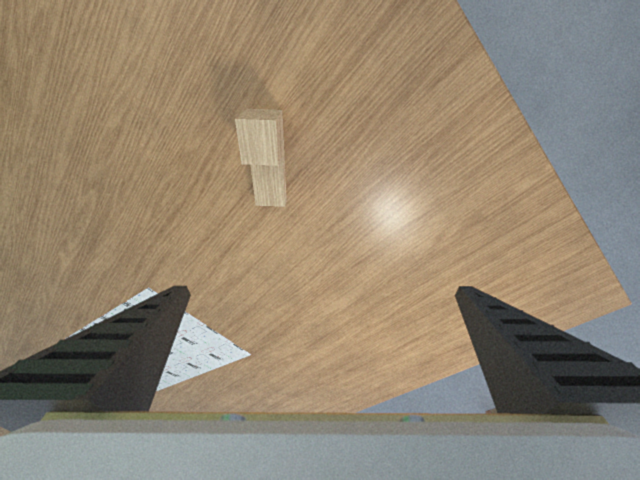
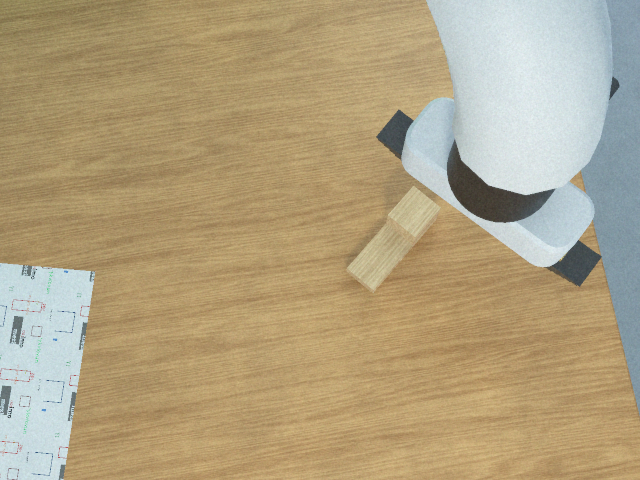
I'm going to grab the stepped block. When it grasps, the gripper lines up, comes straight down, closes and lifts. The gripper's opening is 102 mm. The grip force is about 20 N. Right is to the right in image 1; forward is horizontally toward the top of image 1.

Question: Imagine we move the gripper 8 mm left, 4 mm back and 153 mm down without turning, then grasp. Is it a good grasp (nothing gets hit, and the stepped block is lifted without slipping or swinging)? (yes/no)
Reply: no

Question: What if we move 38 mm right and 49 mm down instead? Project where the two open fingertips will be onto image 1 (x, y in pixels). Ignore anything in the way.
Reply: (298, 221) and (490, 221)

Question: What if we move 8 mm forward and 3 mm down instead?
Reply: (186, 270) and (459, 270)

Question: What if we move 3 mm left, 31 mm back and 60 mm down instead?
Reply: (237, 252) and (396, 252)

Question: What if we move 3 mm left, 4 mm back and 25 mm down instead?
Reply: (207, 256) and (425, 256)
